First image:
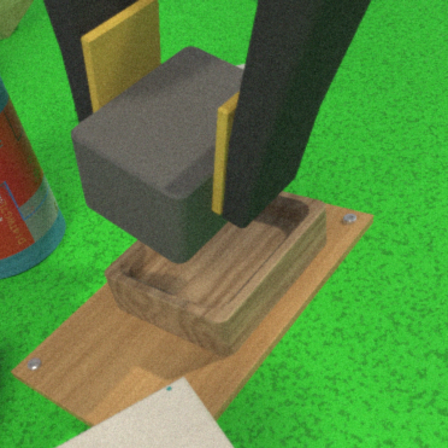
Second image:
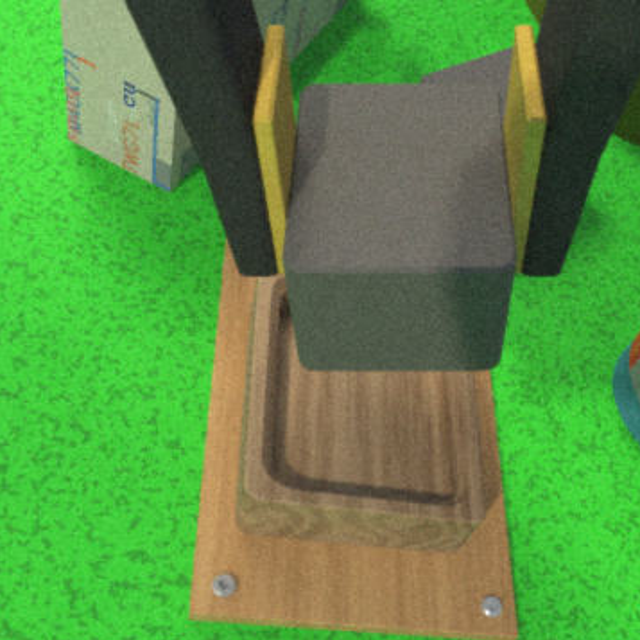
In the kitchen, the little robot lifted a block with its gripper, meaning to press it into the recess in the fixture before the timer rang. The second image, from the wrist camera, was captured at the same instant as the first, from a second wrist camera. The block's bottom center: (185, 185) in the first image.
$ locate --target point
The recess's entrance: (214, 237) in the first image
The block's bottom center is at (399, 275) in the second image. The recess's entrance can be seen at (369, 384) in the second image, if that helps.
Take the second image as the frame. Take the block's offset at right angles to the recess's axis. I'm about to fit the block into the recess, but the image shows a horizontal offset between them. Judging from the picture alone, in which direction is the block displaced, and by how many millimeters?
Left, 2.6 mm.
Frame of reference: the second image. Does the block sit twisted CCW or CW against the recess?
It sits twisted 2° CW.
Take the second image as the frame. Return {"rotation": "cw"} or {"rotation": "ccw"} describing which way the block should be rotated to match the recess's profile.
{"rotation": "ccw"}
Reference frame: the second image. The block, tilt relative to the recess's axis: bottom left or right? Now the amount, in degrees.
right, 16°
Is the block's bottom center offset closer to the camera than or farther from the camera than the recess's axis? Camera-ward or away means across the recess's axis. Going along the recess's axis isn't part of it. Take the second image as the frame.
farther
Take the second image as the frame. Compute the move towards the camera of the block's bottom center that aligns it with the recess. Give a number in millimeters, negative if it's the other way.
+6.7
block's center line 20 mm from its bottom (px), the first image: (185, 121)
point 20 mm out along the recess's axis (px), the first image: (202, 179)
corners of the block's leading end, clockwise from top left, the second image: (315, 194), (483, 194), (498, 370), (301, 370)
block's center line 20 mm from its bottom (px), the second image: (399, 180)
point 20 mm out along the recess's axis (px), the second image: (398, 317)
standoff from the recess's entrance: 22.8 mm
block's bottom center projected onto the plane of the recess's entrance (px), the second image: (367, 354)
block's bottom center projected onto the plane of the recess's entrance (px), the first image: (201, 252)
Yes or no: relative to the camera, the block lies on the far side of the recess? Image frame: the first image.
No
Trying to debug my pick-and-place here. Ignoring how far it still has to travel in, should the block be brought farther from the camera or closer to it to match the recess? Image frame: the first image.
Farther
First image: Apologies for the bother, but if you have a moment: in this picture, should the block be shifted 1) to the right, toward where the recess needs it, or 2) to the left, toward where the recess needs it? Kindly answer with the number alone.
1
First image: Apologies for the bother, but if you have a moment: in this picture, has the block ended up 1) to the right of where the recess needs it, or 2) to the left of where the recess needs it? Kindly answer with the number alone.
2
